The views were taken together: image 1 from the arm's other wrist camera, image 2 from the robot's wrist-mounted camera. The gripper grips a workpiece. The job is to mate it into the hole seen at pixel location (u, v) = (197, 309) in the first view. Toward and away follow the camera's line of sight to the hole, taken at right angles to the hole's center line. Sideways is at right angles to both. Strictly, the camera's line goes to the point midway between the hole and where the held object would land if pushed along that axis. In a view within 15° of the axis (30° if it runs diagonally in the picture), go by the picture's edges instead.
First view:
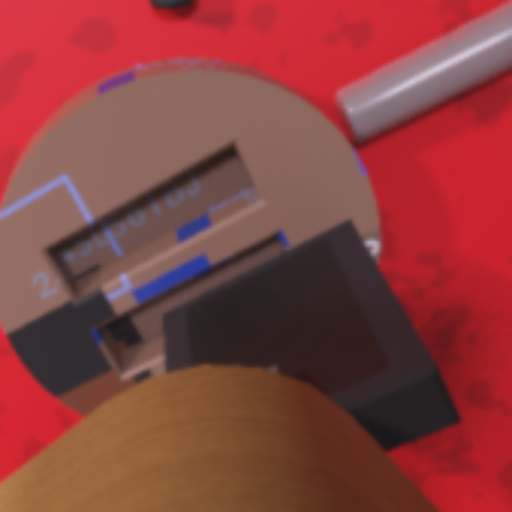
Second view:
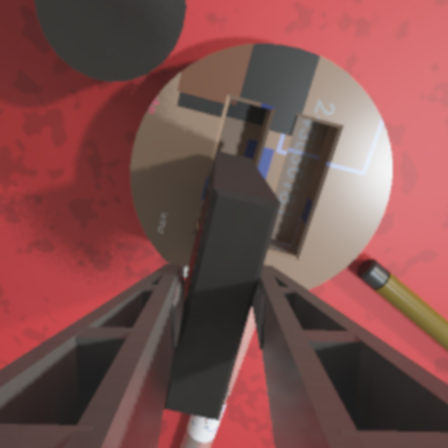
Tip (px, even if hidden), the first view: (263, 287)
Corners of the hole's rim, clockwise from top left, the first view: (95, 331), (279, 235), (304, 286), (122, 376)
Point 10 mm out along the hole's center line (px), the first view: (201, 326)
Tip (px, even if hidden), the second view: (217, 218)
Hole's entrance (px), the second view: (232, 173)
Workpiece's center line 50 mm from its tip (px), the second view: (217, 273)
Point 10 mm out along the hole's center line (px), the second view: (232, 179)
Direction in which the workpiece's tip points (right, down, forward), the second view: [0.01, -0.24, 0.97]
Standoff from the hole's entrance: 4 mm
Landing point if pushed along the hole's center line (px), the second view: (217, 215)
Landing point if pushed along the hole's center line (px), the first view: (260, 281)

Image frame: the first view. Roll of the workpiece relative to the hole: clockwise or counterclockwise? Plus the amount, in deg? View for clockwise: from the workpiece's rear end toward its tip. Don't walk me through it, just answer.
Counterclockwise, 0.9°

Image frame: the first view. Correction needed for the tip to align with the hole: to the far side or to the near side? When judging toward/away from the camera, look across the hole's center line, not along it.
Far side

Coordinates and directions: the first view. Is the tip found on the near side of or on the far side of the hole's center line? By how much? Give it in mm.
Near side, 1 mm

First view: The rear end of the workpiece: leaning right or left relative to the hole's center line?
Left

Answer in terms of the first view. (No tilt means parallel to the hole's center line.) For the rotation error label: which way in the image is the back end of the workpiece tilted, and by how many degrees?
Left, 2.9°

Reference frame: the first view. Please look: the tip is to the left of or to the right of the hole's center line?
Right

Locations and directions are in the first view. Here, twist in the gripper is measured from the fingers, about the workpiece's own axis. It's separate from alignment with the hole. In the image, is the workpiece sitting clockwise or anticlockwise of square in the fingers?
clockwise

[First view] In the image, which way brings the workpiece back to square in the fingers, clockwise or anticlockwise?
anticlockwise

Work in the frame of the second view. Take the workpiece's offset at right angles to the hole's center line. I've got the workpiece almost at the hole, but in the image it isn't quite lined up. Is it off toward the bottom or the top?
bottom
